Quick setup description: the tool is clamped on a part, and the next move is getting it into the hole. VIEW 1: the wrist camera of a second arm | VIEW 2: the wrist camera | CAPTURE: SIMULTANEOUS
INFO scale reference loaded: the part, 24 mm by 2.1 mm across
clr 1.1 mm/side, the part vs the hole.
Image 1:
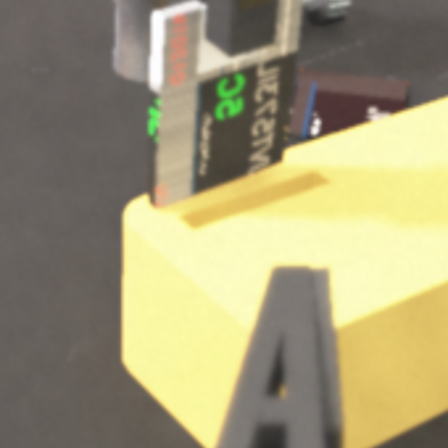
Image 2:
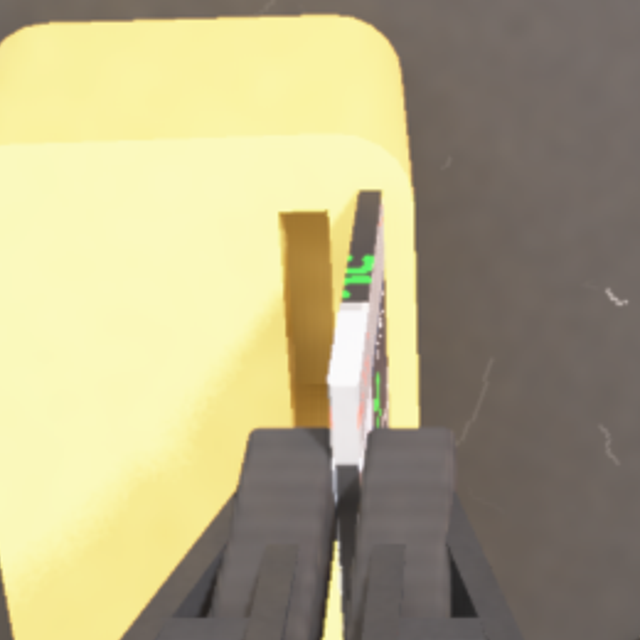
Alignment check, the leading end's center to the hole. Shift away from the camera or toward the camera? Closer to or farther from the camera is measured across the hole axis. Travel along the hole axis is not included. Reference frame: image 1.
Toward
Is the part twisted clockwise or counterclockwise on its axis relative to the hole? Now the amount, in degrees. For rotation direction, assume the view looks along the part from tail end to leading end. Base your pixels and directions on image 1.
0°
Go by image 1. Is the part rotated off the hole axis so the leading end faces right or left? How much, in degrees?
Left, 1°
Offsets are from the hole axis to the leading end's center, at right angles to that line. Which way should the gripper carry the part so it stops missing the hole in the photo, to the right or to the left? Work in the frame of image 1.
It should carry it to the right.
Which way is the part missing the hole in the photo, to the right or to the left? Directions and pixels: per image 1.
It's missing it to the left.
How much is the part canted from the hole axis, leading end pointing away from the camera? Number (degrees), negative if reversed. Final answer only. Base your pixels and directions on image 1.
+5
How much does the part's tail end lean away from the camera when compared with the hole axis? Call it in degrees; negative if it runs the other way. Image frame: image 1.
-5
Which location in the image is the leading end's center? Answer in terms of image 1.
x=217, y=183
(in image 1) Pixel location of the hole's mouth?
x=256, y=199
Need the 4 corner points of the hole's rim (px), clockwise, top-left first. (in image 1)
x=176, y=216, x=314, y=170, x=332, y=182, x=193, y=230
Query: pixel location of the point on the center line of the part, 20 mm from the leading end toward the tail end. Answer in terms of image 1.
x=226, y=69
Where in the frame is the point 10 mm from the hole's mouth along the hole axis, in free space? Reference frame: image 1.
x=261, y=140
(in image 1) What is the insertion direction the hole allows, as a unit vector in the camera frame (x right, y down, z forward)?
[-0.05, 0.85, 0.53]
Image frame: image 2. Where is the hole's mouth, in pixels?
x=311, y=340
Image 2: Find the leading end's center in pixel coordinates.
x=375, y=312
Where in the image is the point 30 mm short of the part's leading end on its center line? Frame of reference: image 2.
x=351, y=509
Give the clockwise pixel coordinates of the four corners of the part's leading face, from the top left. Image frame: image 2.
x=358, y=188, x=383, y=188, x=390, y=427, x=367, y=427
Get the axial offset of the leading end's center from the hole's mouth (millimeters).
0.8 mm
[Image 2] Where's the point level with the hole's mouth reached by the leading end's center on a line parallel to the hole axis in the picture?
x=374, y=308
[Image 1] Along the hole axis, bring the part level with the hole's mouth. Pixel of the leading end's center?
x=217, y=187
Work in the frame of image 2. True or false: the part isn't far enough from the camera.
True
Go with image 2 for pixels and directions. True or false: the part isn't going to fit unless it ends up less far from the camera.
False
